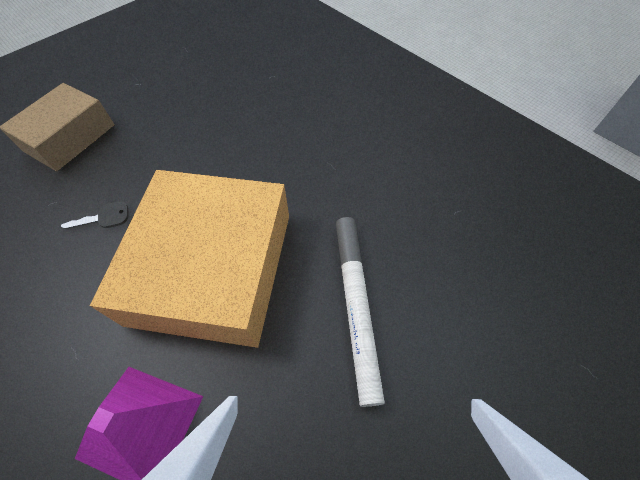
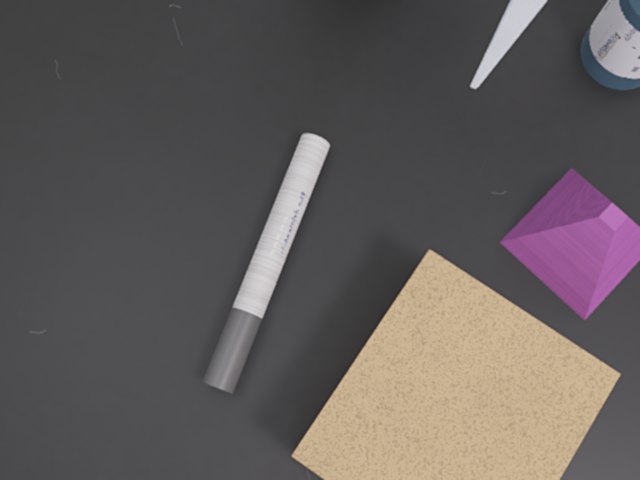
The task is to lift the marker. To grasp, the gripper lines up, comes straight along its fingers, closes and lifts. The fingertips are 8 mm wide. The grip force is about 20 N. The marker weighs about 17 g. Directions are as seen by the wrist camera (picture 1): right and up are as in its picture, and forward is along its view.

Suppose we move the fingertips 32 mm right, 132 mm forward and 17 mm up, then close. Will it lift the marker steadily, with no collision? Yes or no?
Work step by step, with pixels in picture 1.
Open fingertips: [321, 301] and [442, 302]
Their height above the table: 10 mm
Way in: clear.
The fingers overlap it by 11 mm from their tips.
Width at the pads: 15 mm
Once gripped, the pads press on it about 10° from head-on.
Weight: about 17 g
Center of mass: [357, 301]
The pads can hold that.
Answer: Yes
